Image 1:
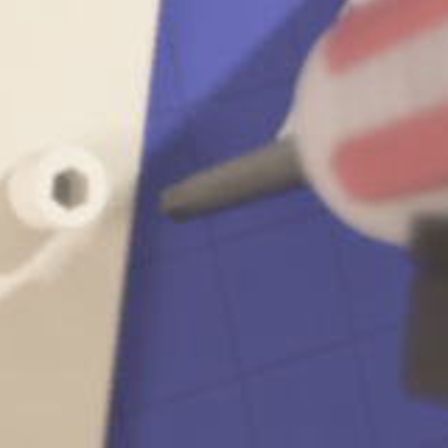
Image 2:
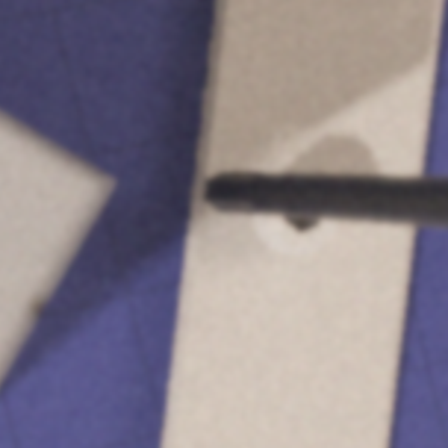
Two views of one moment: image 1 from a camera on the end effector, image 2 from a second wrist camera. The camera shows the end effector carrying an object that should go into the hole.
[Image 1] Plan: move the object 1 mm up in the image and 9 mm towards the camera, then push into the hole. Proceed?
No. Tilt the object's back end 4 degrees down in the image and 16 degrees away from the camera, pivoting on its tip. Twist it 2 degrees clockwise, as seen from its back end. Then make that move, and slide it straight in.

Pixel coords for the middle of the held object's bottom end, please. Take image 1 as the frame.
[178, 203]

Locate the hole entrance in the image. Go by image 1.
[71, 189]

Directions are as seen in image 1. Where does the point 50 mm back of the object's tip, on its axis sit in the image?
[328, 150]

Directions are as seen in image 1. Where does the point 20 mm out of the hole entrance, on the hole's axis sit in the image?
[169, 191]

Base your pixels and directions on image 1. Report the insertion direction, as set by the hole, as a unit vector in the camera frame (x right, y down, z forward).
[-0.46, -0.08, 0.89]

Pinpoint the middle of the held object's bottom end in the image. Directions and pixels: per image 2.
[220, 191]

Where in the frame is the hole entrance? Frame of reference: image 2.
[303, 211]

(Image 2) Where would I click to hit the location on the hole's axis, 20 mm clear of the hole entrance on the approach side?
[350, 195]

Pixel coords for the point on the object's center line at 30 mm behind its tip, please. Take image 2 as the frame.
[382, 199]

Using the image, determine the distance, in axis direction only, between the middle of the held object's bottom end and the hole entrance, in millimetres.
5 mm

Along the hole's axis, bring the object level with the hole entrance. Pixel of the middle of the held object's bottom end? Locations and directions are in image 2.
[212, 195]

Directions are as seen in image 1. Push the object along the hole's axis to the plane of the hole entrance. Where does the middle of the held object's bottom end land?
[155, 202]
